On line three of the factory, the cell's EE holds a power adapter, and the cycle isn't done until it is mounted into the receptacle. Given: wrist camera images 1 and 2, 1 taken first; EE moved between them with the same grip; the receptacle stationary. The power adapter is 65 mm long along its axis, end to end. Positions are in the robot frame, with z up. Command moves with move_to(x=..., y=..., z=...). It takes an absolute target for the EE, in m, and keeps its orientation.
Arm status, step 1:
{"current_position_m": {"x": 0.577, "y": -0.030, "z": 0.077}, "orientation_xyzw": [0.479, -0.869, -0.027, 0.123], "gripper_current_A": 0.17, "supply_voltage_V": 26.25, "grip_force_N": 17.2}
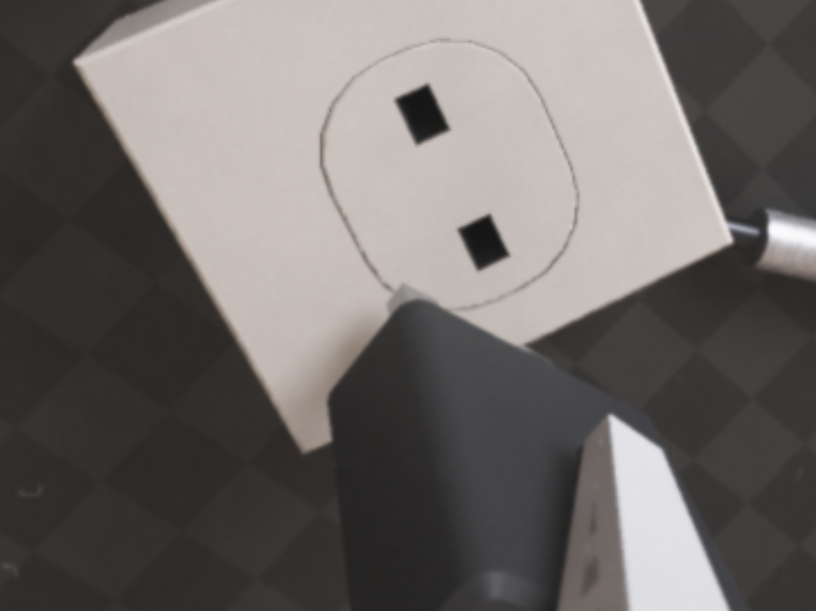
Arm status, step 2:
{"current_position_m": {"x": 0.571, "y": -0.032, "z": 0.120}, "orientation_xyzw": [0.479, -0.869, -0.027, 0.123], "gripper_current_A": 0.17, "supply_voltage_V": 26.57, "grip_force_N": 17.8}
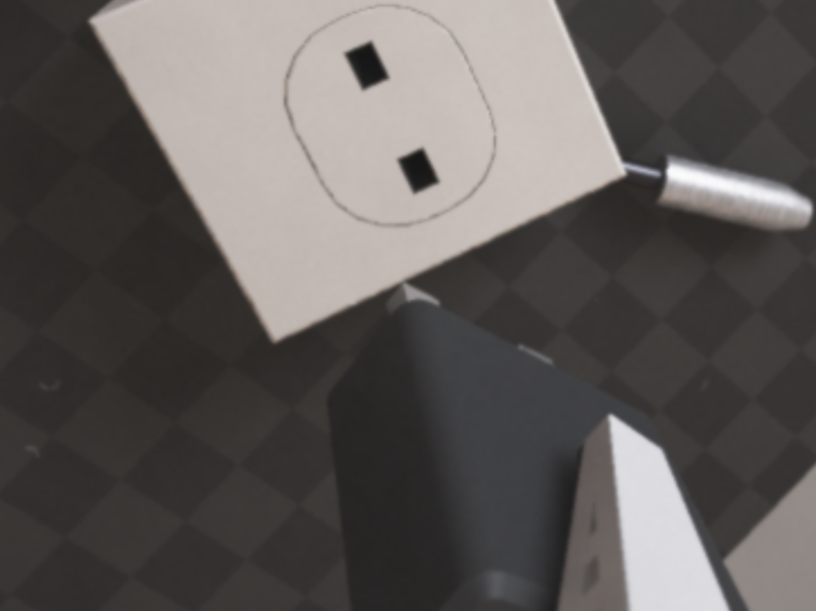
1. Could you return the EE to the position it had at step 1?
move_to(x=0.577, y=-0.030, z=0.077)

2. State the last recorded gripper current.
0.17 A

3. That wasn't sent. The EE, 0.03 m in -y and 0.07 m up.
move_to(x=0.571, y=-0.062, z=0.190)
